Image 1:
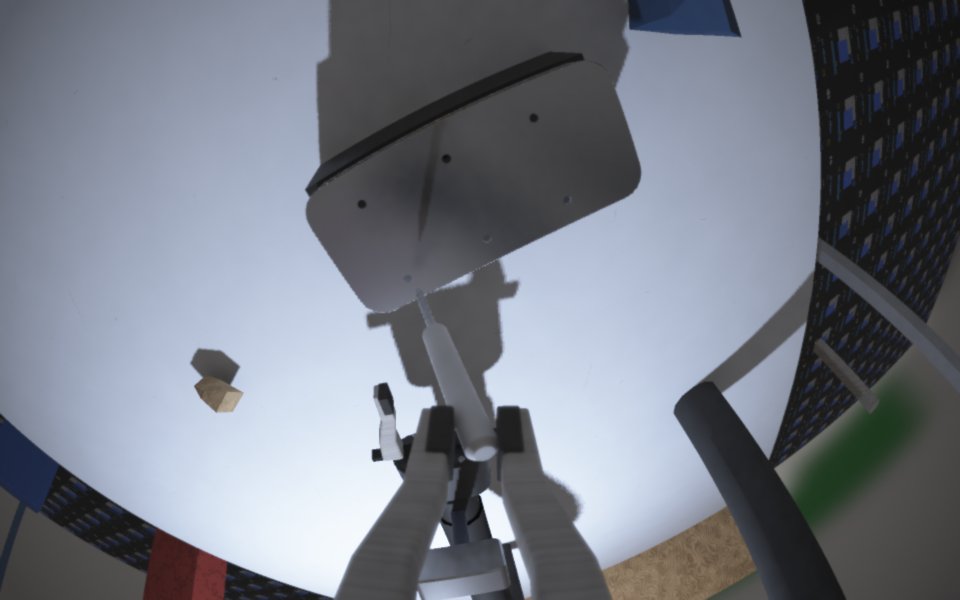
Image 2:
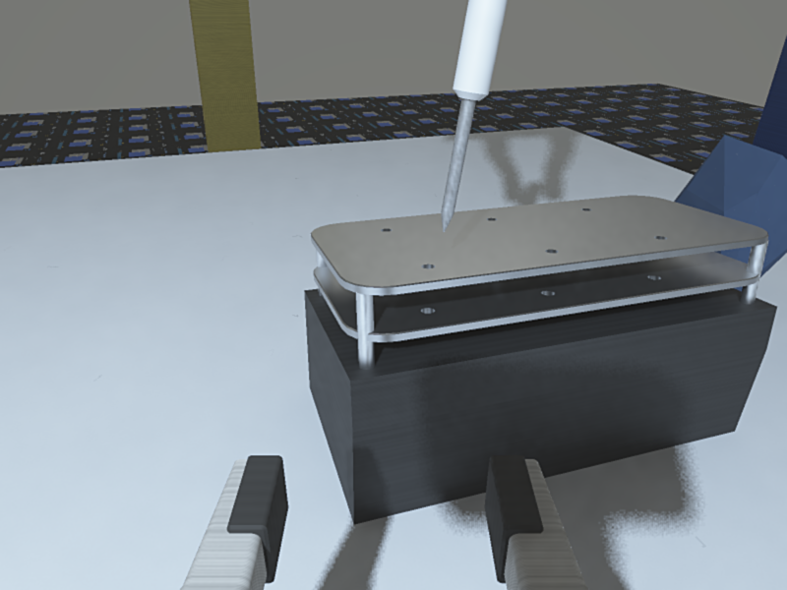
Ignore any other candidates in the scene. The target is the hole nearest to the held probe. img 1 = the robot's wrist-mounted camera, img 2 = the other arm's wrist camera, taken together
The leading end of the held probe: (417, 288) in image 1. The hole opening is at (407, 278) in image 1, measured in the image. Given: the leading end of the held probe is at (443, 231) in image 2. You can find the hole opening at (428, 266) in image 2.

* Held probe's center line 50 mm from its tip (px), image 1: (439, 345)
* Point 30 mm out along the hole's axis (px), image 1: (406, 308)
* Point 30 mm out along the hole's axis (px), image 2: (429, 172)
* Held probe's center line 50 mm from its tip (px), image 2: (476, 60)
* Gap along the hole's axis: 11.5 mm
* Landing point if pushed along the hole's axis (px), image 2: (443, 266)
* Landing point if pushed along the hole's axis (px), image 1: (417, 278)
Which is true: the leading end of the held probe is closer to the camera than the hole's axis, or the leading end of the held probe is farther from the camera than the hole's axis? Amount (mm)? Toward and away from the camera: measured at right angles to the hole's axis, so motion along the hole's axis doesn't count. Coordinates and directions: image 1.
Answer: Closer, 0.6 mm
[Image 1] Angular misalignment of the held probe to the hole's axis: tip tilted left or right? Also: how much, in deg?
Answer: Left, 9°
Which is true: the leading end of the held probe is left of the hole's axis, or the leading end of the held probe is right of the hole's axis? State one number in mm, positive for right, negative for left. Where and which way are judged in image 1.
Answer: 4.7
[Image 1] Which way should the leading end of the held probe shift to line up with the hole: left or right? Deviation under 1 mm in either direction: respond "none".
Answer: Left
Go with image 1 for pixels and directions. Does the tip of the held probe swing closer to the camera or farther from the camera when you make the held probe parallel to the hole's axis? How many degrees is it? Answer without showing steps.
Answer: Closer, 1°
